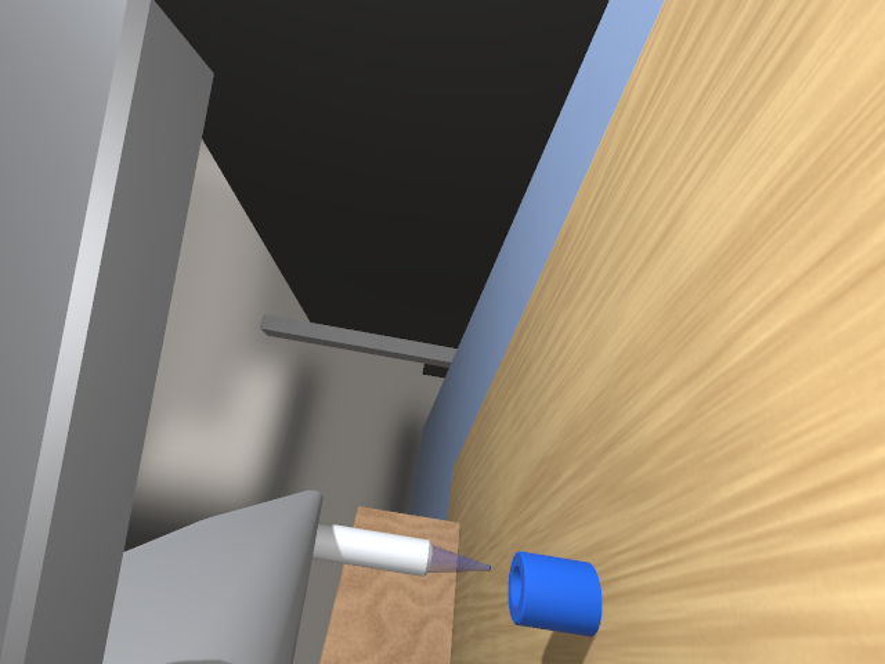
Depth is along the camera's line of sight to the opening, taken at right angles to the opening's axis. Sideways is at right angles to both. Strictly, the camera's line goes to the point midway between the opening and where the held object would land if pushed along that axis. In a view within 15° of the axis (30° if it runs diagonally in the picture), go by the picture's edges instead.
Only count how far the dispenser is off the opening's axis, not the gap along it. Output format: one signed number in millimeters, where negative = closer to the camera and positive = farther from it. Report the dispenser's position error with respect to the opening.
5.9
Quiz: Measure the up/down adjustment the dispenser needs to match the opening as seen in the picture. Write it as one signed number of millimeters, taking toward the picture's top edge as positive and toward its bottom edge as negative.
-2.9 mm
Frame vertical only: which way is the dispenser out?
Toward the top
